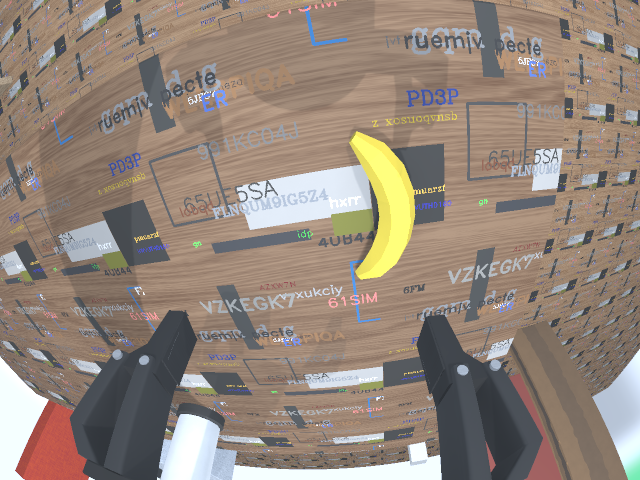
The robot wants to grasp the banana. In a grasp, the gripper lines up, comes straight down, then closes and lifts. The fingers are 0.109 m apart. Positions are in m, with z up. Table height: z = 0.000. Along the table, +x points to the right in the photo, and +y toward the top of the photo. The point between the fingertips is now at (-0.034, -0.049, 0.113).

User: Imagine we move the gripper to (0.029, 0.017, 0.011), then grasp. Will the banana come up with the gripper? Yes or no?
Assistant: No

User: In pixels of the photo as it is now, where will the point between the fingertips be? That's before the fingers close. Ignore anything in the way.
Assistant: (406, 140)

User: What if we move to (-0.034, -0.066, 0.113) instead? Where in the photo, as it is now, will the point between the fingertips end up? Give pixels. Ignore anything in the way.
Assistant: (304, 356)

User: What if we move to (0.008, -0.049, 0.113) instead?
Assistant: (395, 332)

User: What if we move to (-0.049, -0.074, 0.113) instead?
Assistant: (275, 362)

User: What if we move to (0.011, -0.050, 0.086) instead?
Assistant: (391, 296)

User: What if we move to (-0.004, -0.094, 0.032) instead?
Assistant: (351, 291)

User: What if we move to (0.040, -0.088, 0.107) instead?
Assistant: (432, 365)

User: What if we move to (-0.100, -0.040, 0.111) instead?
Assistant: (168, 308)

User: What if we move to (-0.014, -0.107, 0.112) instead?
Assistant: (340, 394)
